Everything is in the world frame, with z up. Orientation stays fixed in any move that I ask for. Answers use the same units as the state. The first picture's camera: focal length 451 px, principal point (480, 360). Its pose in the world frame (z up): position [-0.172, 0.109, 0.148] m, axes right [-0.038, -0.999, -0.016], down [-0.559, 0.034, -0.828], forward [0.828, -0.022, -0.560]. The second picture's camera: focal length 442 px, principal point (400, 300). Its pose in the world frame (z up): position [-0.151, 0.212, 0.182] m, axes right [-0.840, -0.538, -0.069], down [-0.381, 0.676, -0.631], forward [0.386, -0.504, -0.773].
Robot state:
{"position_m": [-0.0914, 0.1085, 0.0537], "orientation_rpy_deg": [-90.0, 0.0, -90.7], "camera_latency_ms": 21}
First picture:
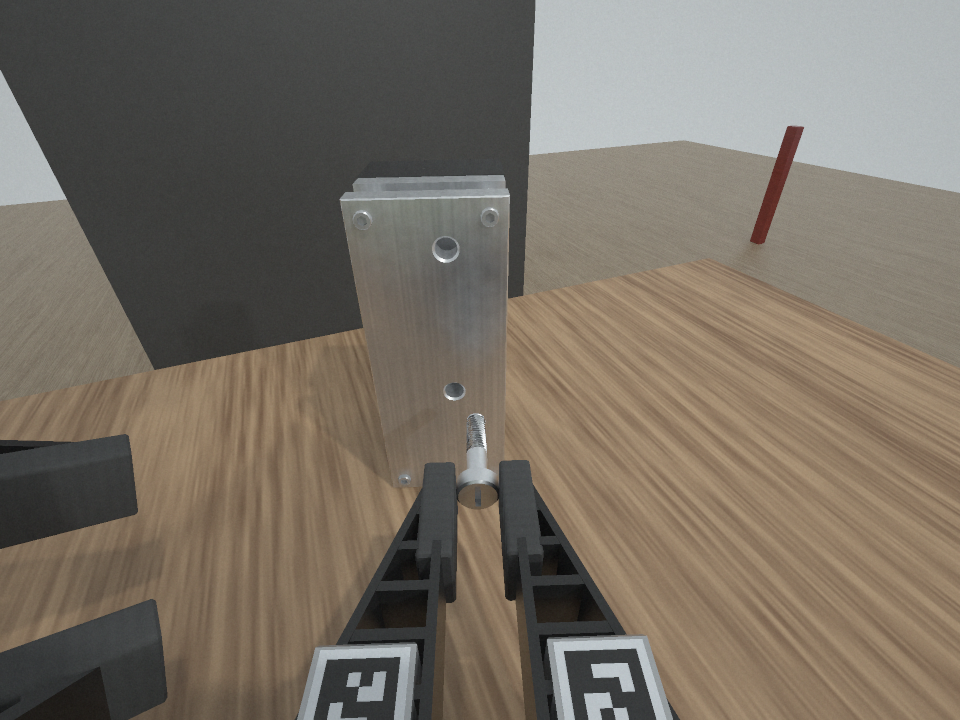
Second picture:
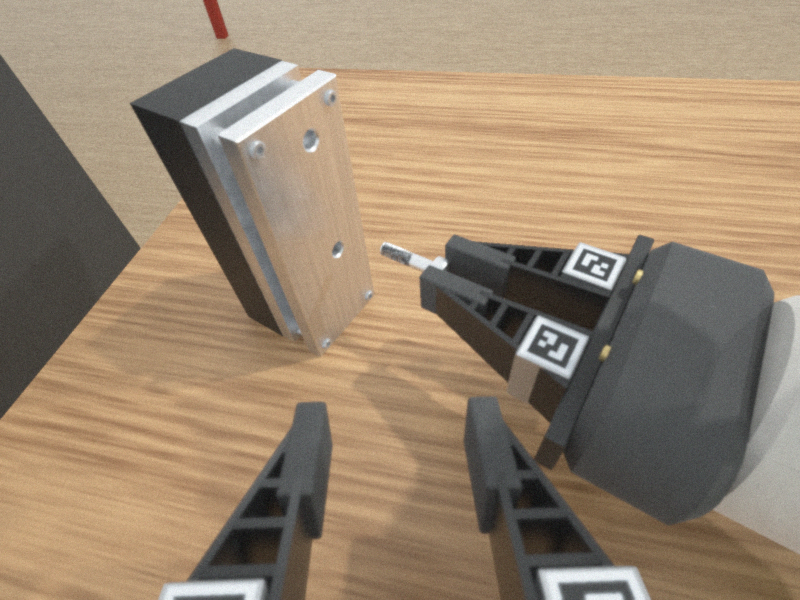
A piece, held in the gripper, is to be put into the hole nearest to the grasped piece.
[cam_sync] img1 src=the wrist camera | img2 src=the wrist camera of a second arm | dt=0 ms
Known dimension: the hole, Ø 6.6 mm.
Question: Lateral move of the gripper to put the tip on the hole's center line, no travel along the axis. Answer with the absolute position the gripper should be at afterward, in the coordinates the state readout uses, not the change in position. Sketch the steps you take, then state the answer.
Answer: Now at [-0.0914, 0.1085, 0.0537]
Move by [0.0001, 0.0073, -0.0037]
x: -0.0914 + 0.0001 = -0.0913
y: 0.1085 + 0.0073 = 0.1158
z: 0.0537 - 0.0037 = 0.0500
Answer: [-0.0913, 0.1158, 0.0500]
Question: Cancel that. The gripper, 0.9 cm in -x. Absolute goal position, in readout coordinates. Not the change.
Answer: [-0.1004, 0.1085, 0.0537]
